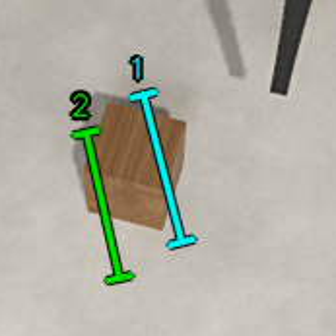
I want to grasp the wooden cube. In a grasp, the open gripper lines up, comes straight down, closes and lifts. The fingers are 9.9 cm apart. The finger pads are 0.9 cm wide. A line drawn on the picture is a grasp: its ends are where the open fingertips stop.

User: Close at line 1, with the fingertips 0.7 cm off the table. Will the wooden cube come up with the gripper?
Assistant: No
